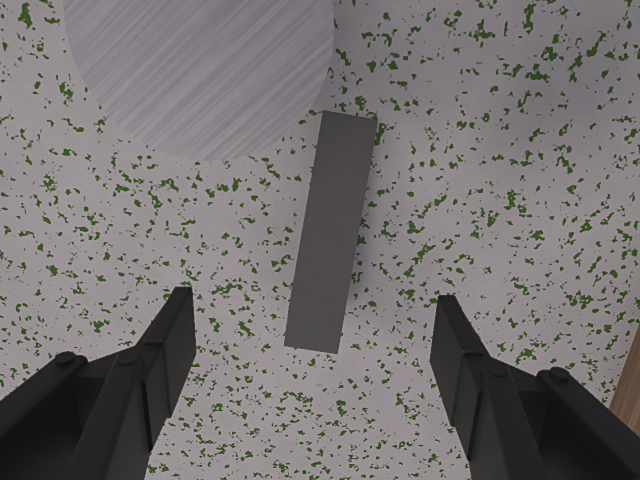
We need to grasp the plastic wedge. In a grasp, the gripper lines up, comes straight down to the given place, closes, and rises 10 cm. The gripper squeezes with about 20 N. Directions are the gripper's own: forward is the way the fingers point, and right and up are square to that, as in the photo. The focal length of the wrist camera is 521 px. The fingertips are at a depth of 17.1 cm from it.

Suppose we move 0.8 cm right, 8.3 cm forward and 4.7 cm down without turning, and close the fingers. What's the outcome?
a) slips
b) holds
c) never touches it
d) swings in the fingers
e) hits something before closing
b

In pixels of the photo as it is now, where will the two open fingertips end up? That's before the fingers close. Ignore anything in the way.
[253, 318] and [406, 323]
